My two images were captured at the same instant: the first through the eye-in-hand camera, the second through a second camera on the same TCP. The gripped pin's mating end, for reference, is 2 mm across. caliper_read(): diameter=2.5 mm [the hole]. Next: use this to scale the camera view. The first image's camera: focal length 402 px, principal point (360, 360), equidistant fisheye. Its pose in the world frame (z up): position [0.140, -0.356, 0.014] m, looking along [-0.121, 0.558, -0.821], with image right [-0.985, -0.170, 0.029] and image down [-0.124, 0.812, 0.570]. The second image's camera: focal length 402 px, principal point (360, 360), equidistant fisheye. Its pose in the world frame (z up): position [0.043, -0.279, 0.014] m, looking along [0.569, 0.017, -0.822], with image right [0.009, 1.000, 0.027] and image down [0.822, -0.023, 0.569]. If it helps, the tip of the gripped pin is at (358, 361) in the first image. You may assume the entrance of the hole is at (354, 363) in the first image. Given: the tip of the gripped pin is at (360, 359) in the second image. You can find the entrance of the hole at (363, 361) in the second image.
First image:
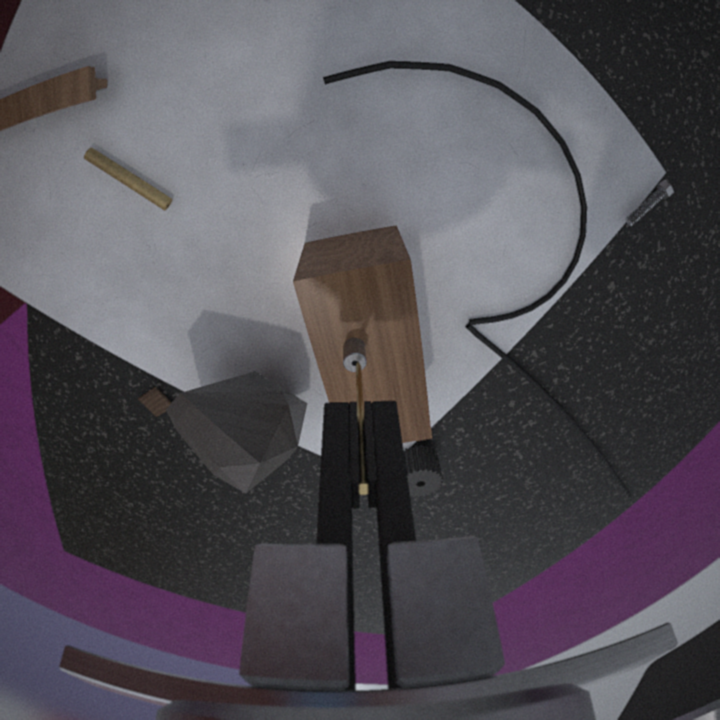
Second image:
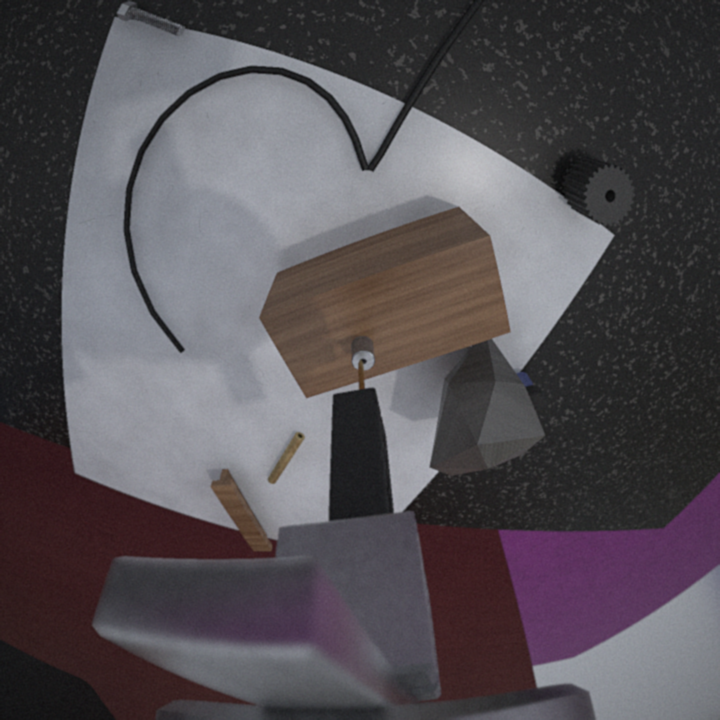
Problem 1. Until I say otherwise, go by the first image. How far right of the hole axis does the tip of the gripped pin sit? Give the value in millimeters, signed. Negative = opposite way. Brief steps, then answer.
Leading end at (358, 361), hole at (354, 363)
Gap along the axis ≈ 0.2 mm
Pushed straight in, it lands at (358, 361)
Its miss has a component of 3.5 px right
Scale that way ≈ 2.83 px/mm
Offset = 3.5 / 2.83 = 1.2 mm
Answer: 1.2
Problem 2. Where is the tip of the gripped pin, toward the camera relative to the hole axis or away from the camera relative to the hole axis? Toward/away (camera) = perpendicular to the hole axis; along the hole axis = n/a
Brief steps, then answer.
The first image: leading end at (358, 361), hole at (354, 363)
The second image: leading end at (360, 359), hole at (363, 361)
Let g be the gap along the axis, d the offset away from the first image's camera, and s the offset to the right in the first image
s ≈ 1.2 mm
In the first image it looks -0.6 mm out along the axis: 0.58 g + 0.82 d - 0.01 s = -0.6
In the second image it looks -1.0 mm across the axis (right is positive): 0.99 d - 0.15 s = -1.0
Solving: g = 0.2 mm, d = -0.8 mm
Answer: Toward
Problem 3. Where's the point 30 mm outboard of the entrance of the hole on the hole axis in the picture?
(356, 421)
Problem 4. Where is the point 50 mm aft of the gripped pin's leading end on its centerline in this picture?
(362, 472)
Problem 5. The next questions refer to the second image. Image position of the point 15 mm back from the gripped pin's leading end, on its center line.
(361, 385)
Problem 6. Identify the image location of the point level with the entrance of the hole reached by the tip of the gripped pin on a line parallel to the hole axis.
(360, 359)
